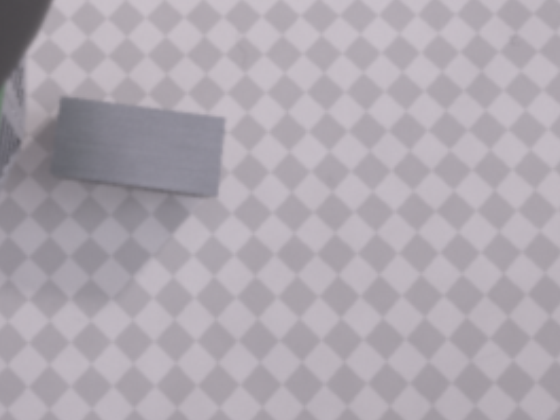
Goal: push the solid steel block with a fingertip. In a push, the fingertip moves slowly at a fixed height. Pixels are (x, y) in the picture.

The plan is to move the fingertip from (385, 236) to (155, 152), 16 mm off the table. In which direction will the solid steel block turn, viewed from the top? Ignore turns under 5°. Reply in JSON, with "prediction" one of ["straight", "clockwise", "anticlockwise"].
{"prediction": "straight"}
